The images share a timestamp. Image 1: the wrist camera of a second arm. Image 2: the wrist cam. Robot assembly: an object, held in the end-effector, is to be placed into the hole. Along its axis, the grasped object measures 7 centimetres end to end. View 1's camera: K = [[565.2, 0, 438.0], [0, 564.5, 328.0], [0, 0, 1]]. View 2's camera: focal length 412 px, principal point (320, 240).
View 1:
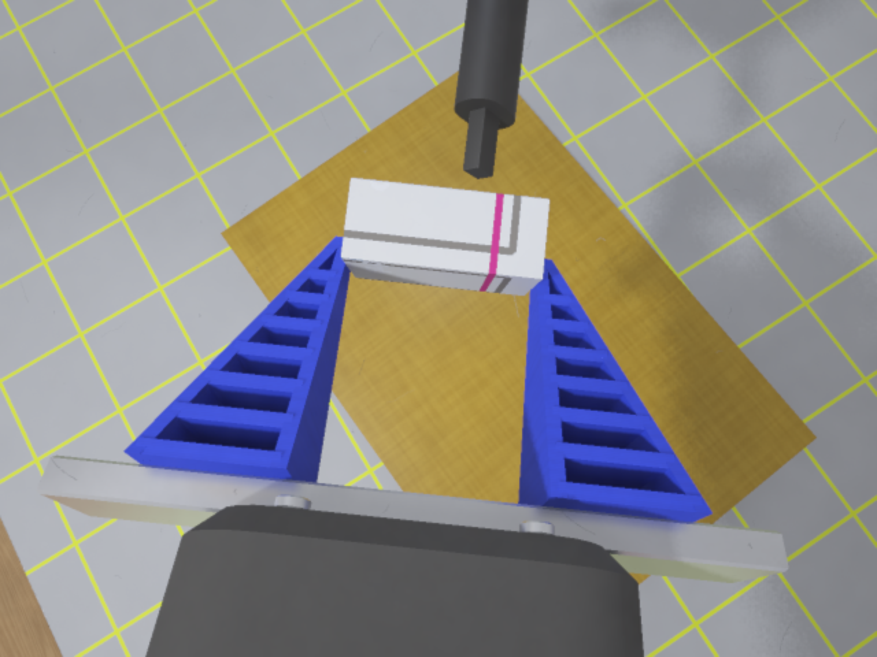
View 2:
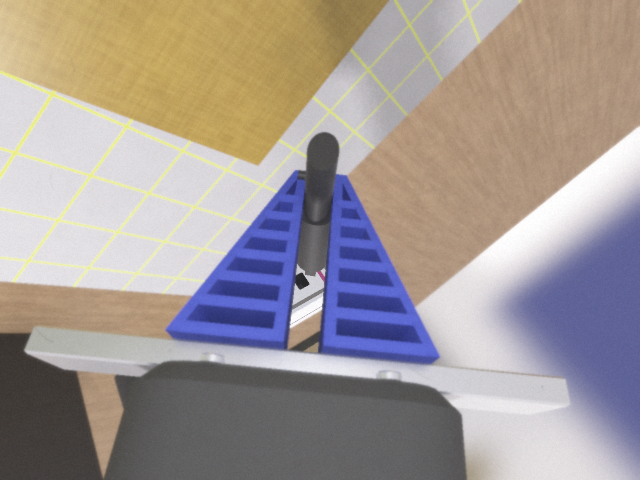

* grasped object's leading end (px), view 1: (477, 173)
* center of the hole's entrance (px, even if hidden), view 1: (454, 205)
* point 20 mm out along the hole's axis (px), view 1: (463, 115)
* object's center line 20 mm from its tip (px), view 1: (488, 85)
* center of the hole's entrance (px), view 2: (300, 280)
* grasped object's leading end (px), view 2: (311, 269)
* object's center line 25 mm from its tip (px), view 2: (314, 239)
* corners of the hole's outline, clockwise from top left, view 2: (291, 277), (302, 271), (310, 284), (299, 290)
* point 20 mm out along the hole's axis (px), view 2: (301, 259)
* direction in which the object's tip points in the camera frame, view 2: [-0.06, 0.48, 0.88]
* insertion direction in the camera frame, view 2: [-0.05, 0.47, 0.88]
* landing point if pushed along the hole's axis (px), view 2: (310, 276)
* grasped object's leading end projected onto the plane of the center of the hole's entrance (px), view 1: (474, 206)
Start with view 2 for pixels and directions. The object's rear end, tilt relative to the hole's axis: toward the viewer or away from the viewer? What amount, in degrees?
0.5° away
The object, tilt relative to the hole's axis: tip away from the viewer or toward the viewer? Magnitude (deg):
0.5° toward
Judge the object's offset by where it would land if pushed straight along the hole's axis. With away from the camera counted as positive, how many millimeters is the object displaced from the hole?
2.0 mm
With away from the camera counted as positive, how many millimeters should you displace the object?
-2.0 mm
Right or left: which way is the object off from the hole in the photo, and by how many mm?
Right, 3.9 mm
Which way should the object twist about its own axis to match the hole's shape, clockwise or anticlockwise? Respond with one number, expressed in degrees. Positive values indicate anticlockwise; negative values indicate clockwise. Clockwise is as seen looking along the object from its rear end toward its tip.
39.8
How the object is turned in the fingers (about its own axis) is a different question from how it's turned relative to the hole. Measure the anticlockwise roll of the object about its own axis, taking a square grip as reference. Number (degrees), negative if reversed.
-2.9
